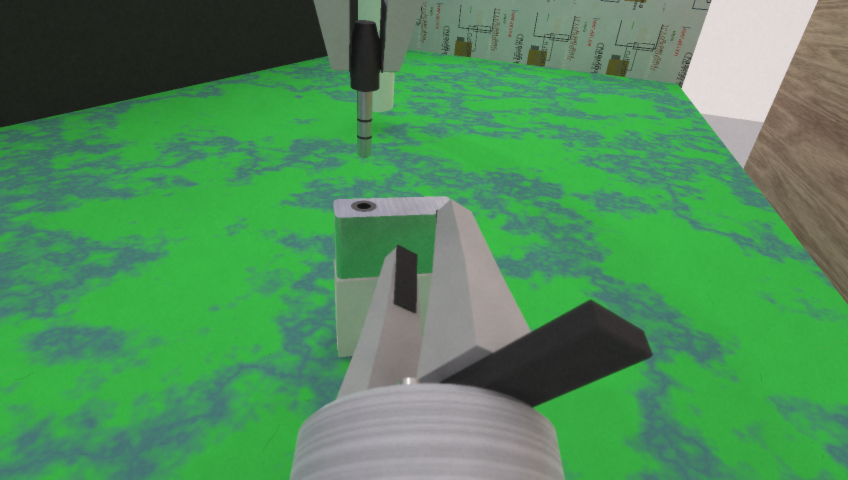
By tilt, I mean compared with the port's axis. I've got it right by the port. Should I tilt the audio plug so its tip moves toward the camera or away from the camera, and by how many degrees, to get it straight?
Tip toward the camera, 5°

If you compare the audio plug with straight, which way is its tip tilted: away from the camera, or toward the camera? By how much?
Away from the camera, 5 degrees

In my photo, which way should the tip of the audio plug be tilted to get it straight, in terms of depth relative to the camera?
Toward the camera
